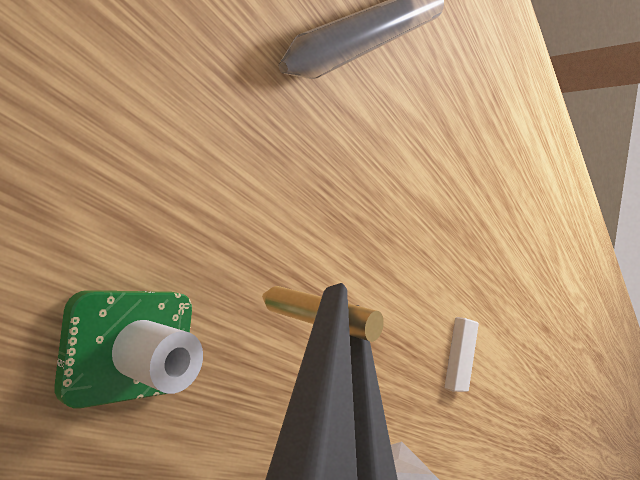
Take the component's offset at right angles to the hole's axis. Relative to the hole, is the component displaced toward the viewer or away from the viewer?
Away from the viewer
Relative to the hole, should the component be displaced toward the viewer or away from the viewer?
Toward the viewer
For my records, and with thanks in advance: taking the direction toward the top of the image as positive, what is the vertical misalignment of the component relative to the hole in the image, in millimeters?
+19.0 mm
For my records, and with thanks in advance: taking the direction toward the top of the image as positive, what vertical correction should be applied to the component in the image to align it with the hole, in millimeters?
-19.0 mm
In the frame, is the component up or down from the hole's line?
It's up from the line in the frame.
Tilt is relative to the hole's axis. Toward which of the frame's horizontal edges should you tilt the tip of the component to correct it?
Toward the bottom edge
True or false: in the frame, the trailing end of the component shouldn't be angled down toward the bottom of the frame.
True
